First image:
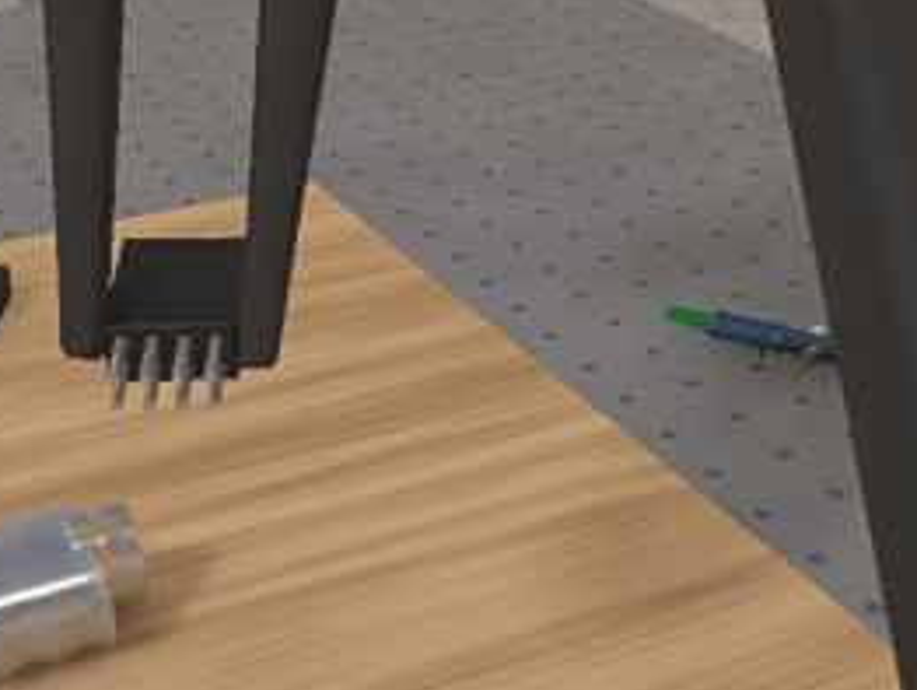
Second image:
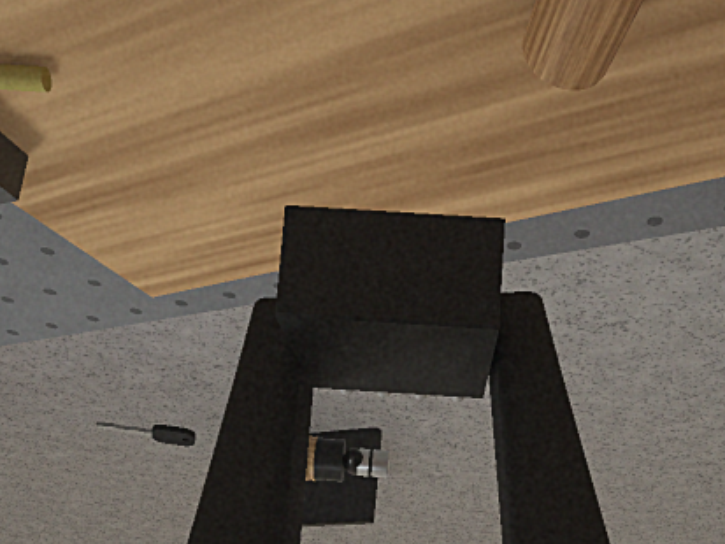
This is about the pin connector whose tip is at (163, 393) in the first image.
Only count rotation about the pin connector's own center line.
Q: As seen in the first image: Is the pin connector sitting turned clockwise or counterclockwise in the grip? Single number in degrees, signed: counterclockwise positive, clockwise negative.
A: 5
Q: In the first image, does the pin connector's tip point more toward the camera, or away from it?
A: Toward
